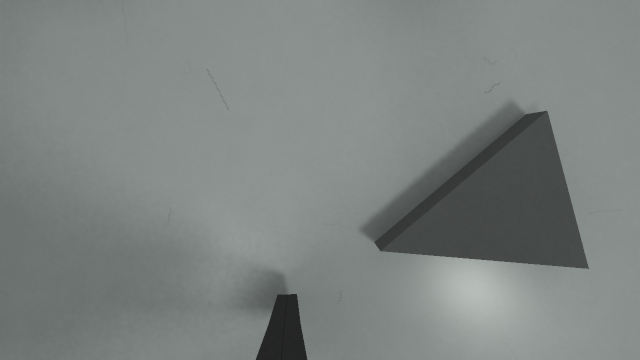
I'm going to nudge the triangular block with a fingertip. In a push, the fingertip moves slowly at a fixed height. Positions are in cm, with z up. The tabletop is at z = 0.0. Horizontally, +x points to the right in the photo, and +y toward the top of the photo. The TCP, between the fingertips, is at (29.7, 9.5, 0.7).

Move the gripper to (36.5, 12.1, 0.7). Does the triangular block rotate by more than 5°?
Yes
